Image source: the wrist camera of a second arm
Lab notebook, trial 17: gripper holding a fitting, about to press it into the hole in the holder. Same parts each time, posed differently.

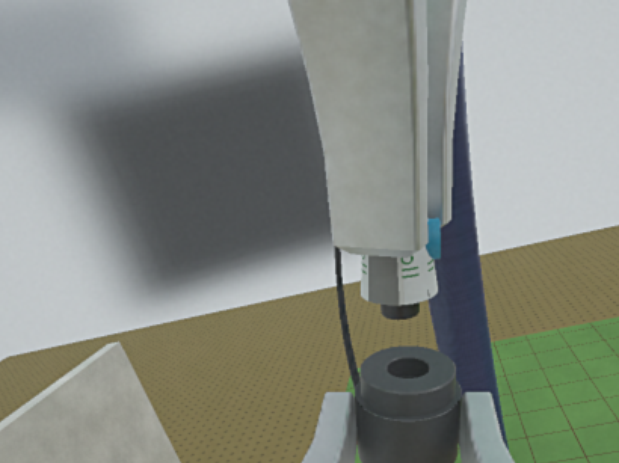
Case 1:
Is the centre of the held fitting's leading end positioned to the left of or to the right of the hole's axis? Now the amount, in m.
left, 0.0017 m

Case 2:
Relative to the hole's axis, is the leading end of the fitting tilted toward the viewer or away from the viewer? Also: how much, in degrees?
toward, 1°

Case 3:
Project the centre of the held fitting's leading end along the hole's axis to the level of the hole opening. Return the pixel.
(400, 364)

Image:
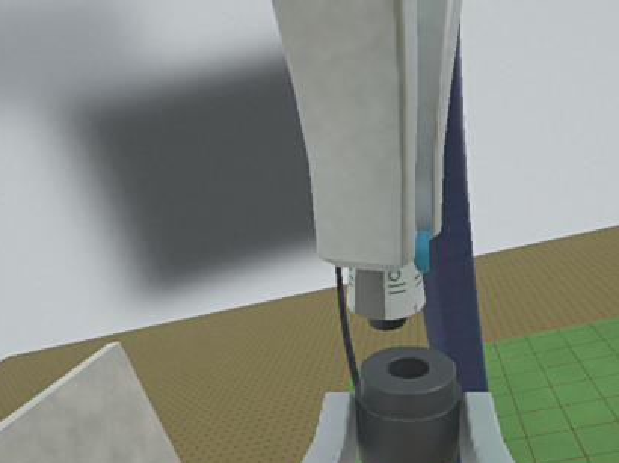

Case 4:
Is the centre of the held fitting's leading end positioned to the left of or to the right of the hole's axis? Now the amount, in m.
left, 0.0046 m

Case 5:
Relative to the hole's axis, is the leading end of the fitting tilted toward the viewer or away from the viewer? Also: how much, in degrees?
away, 6°

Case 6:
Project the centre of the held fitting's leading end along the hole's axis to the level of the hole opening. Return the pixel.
(388, 367)

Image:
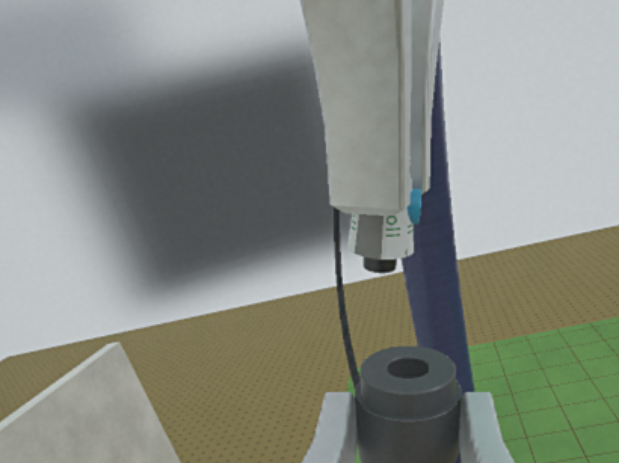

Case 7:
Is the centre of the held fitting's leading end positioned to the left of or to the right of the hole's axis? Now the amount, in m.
left, 0.0065 m

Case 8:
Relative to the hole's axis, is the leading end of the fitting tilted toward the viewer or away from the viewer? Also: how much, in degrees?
away, 1°

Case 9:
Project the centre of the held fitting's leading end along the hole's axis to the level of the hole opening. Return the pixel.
(381, 323)

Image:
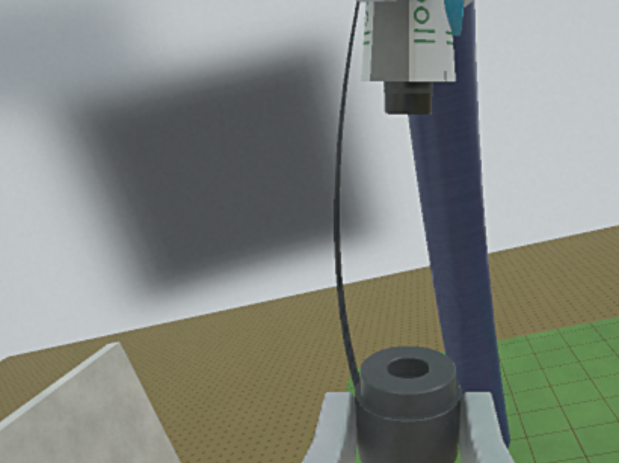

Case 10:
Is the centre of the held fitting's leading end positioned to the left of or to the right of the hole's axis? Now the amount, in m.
0.0000 m

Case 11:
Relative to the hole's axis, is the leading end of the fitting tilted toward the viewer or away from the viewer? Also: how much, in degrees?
0°

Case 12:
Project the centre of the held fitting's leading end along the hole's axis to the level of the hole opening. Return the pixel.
(408, 367)

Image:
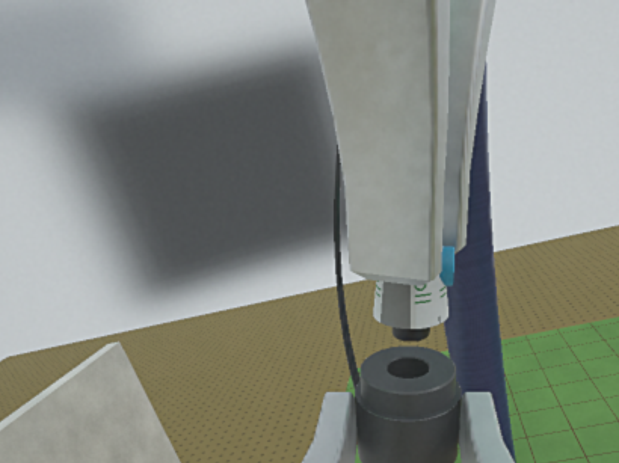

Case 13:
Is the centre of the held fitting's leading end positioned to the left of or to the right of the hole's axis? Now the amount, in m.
right, 0.0006 m

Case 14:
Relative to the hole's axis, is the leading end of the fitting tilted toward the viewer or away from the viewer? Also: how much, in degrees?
0°

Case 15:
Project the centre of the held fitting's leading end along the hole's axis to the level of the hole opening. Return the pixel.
(410, 363)

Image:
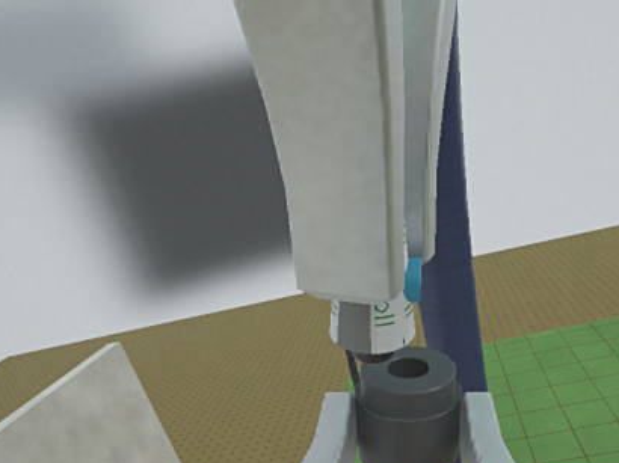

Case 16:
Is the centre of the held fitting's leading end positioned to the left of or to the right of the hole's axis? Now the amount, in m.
left, 0.0075 m

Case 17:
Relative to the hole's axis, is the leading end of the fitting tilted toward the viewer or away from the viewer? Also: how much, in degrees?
away, 6°

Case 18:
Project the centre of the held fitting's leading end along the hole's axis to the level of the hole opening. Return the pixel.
(374, 393)

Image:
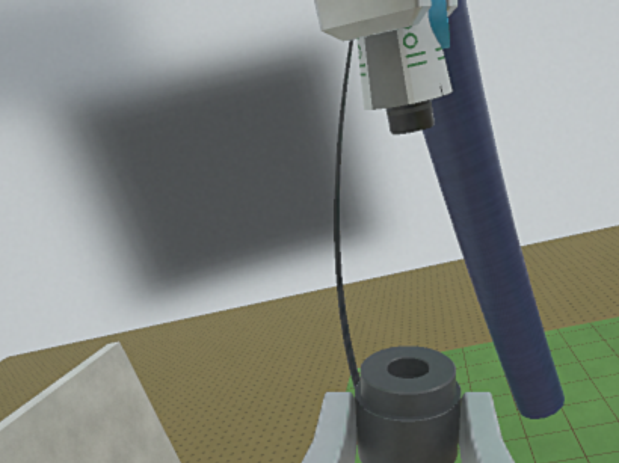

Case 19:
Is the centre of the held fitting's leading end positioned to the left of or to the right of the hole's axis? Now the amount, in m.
right, 0.0008 m

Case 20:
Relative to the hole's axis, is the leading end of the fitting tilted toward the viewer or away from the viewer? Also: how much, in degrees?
away, 3°

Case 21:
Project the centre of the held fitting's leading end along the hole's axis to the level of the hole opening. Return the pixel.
(411, 358)

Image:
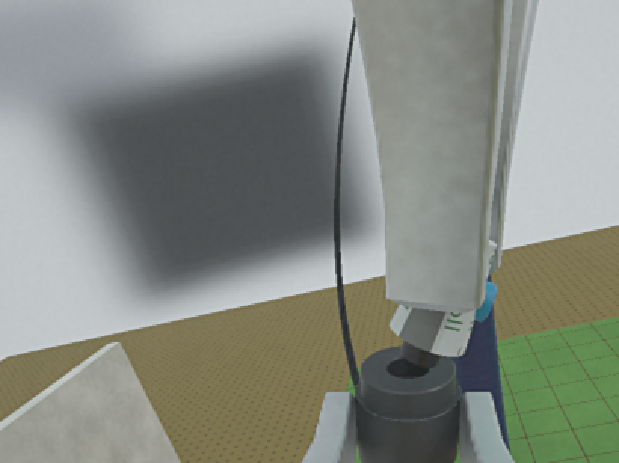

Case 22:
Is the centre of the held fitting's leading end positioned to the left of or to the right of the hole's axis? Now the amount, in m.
right, 0.0023 m

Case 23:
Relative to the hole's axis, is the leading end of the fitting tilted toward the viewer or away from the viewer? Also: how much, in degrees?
toward, 6°

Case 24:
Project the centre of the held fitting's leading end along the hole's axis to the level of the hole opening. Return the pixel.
(418, 384)
